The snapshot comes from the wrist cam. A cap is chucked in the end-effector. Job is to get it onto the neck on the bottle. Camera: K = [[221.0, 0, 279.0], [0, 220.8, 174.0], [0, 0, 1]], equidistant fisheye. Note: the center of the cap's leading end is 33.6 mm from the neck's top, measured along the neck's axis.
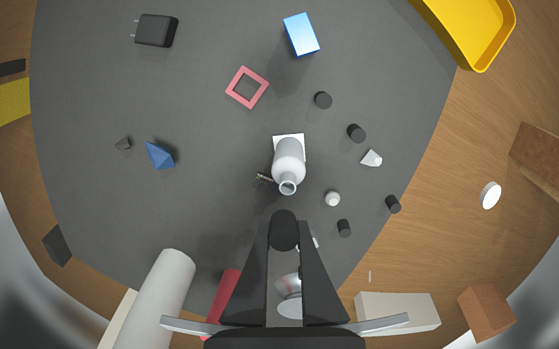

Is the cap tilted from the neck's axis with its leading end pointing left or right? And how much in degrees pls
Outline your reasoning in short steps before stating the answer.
Leading end at (283, 220)
20 mm back along its center line: (283, 237)
If it were straight, that would be at (282, 240)
The difference has a component of 1.4 px right
At about 1.67 px/mm, that's 1.4 / 1.67 = 0.8 mm
Its back end leans asin(0.8 / 20) = 2° that way, so its leading end points left
Answer: Left, 2 degrees
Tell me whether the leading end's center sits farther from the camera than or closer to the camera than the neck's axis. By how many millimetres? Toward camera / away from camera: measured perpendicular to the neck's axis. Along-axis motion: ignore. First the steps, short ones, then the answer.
Leading end at (283, 220), neck at (287, 188)
Gap along the axis ≈ 33.6 mm
Pushed straight on, it lands at (285, 194)
Its miss has a component of 6.1 px farther from the camera
Scale that way ≈ 1.07 px/mm
Offset = 6.1 / 1.07 = 5.7 mm
Answer: Farther, 5.7 mm
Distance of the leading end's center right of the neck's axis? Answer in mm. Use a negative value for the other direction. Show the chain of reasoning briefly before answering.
Leading end at (283, 220), neck at (287, 188)
Gap along the axis ≈ 33.6 mm
Pushed straight on, it lands at (285, 194)
Its miss has a component of 2.2 px left
Scale that way ≈ 1.26 px/mm
Offset = 2.2 / 1.26 = 1.7 mm
Answer: -1.7
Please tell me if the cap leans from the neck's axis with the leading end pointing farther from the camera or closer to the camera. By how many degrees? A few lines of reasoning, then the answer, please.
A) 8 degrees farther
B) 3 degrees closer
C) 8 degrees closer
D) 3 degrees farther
If it were straight, the cap would be seen about 39° from end-on
It's seen about 31° from end-on
Its back end leans 39 - 31 = 8° closer to the camera, so its leading end points farther from the camera
Answer: A
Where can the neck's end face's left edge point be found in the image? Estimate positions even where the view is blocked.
(279, 187)
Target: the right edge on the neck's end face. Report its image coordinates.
(296, 188)
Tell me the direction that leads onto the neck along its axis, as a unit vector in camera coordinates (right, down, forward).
[0.06, -0.45, 0.89]
